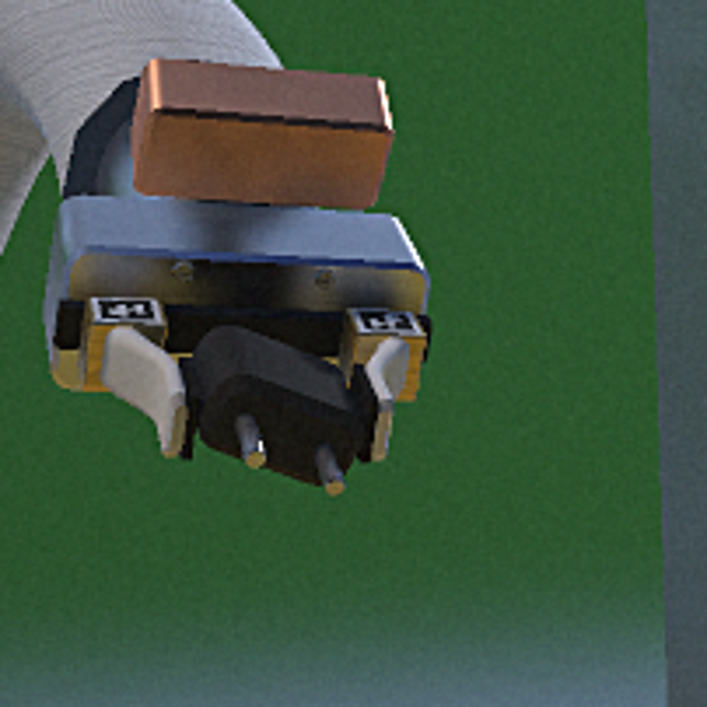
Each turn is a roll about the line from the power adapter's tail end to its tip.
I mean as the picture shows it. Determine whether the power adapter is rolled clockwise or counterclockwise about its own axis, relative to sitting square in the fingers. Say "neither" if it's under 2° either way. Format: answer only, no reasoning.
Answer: clockwise
